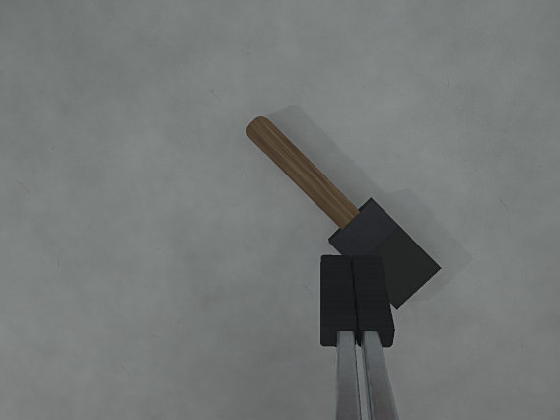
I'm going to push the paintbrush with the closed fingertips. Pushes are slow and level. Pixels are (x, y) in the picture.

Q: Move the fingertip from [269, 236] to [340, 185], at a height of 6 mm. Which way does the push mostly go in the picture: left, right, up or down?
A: right

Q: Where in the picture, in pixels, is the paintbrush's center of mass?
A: [352, 221]

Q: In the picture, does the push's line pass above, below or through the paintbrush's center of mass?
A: Above it

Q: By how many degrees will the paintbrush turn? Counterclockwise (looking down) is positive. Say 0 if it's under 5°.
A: -21
